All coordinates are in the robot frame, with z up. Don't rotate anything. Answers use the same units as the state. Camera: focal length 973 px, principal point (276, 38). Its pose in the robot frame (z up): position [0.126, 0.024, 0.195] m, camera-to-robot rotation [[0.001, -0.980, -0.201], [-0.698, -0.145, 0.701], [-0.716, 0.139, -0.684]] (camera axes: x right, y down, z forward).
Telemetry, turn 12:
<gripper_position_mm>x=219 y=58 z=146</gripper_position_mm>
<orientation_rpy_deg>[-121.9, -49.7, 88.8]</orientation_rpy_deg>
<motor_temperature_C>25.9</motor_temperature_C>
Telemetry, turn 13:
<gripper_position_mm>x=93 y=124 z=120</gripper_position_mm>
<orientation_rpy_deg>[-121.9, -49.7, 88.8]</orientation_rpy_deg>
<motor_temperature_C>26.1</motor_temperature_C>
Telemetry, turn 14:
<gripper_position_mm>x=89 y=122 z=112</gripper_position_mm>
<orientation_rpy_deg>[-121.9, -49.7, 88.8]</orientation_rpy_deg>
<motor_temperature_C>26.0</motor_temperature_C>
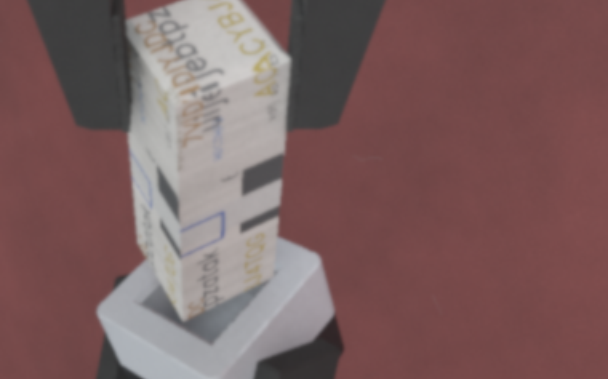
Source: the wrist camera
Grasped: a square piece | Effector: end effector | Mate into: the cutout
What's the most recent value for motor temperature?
26.0 C
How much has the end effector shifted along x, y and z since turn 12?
x=-130 y=64 z=-34
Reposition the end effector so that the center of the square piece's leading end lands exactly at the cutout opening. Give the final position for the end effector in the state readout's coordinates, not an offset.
x=84 y=124 z=109
